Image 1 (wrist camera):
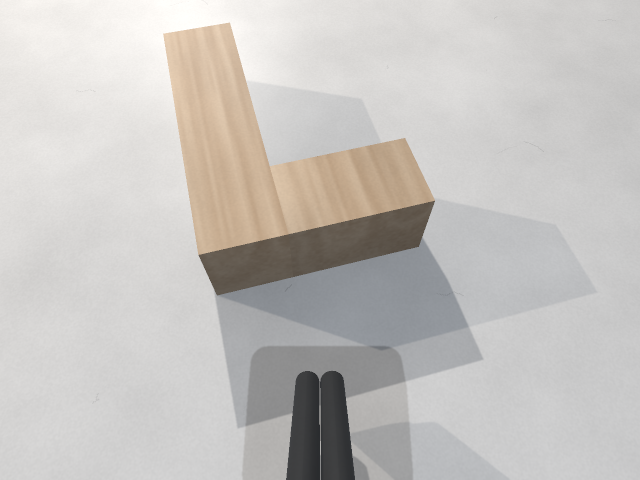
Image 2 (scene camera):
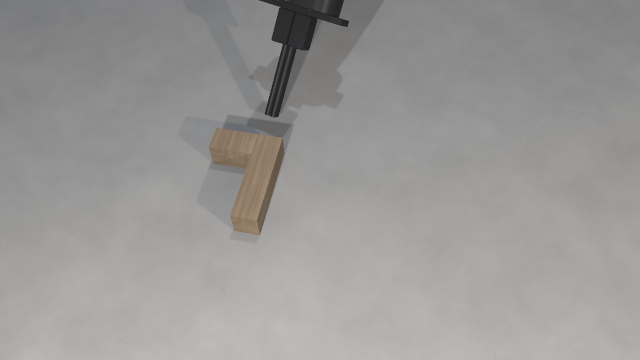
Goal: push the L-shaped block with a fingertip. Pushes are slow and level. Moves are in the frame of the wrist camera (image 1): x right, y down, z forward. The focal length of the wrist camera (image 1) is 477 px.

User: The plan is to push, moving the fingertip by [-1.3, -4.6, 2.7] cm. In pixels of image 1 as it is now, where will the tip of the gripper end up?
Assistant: [276, 218]

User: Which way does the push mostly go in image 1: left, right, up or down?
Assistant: up

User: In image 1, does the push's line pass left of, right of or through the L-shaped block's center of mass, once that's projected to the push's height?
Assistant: Through it

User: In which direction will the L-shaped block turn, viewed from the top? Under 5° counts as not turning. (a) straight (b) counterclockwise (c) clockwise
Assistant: a

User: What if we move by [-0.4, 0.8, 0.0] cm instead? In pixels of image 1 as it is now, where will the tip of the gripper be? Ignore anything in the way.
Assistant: [303, 422]

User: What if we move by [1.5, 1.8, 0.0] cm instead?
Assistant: [379, 462]
